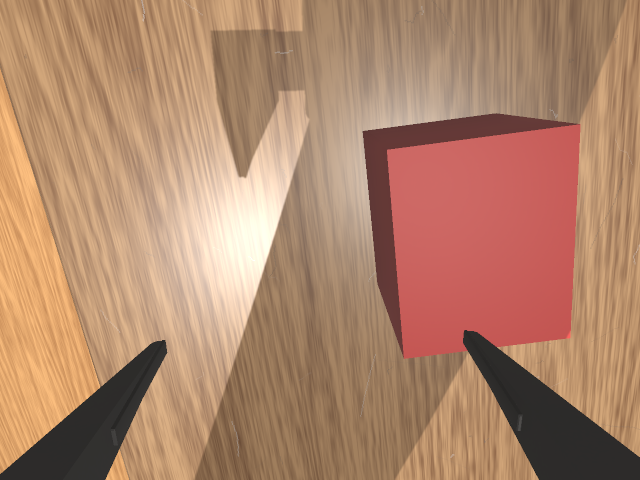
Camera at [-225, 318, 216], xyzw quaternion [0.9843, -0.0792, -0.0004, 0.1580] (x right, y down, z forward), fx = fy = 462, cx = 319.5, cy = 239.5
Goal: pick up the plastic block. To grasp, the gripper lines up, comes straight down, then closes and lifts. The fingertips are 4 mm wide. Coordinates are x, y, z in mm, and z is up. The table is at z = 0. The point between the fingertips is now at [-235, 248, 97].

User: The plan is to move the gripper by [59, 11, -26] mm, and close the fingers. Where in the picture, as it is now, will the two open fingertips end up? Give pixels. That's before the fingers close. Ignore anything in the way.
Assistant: [353, 251] and [611, 243]

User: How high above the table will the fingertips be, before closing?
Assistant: 71 mm

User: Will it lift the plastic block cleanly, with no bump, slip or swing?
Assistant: No.
